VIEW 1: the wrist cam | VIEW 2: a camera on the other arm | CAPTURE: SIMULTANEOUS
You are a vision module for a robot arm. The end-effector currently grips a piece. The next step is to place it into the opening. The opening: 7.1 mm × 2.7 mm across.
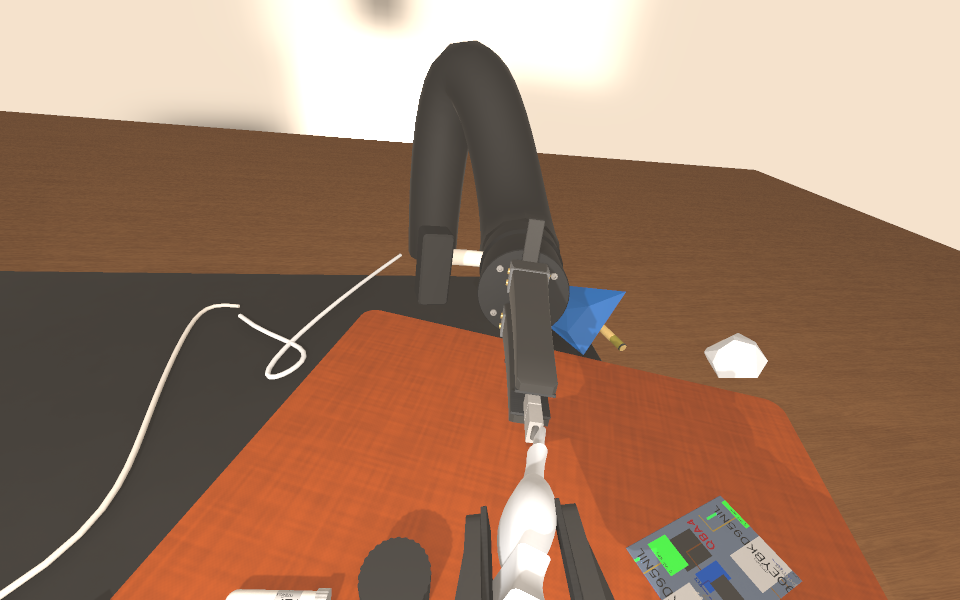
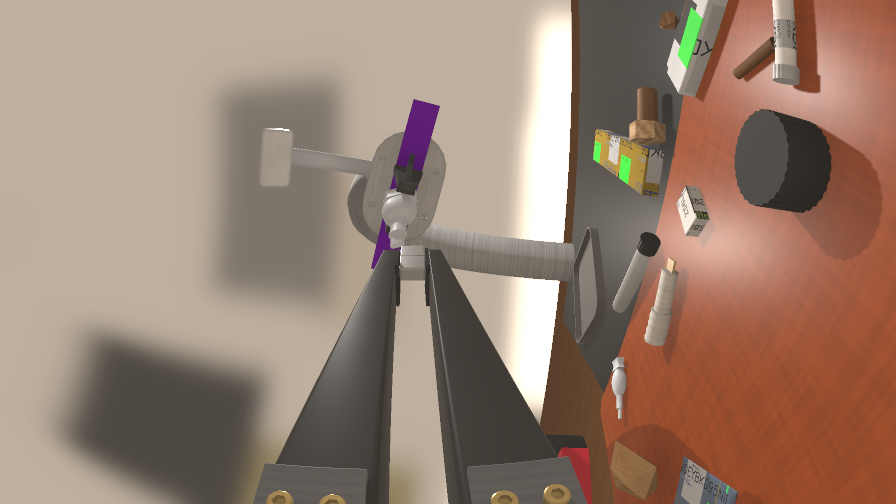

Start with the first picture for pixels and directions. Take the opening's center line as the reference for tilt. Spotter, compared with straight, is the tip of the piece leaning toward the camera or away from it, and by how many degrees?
Away from the camera, 2.3°
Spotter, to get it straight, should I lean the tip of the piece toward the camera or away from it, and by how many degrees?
Toward the camera, 2.3°
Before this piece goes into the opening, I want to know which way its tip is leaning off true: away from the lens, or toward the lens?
Away from the lens
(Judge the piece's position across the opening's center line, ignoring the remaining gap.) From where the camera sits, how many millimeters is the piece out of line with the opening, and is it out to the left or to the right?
2.0 mm, to the right
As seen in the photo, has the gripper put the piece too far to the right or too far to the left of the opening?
It has put it too far to the right.
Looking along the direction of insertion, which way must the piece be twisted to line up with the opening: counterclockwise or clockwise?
counterclockwise
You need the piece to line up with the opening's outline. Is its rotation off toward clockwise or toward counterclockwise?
It's off toward clockwise.
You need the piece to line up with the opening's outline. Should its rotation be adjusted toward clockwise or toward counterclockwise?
It should be adjusted toward counterclockwise.
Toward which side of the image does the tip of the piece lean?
Right
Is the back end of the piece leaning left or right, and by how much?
Left, 9.3°
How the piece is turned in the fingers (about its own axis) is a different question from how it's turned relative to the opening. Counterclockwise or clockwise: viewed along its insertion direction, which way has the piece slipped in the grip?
It has slipped clockwise in the grip.
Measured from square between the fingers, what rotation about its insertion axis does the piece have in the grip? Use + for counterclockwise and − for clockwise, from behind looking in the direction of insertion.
-29.7°
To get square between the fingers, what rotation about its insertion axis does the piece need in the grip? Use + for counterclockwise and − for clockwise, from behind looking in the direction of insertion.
29.7°
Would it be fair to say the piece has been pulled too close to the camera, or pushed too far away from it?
pulled
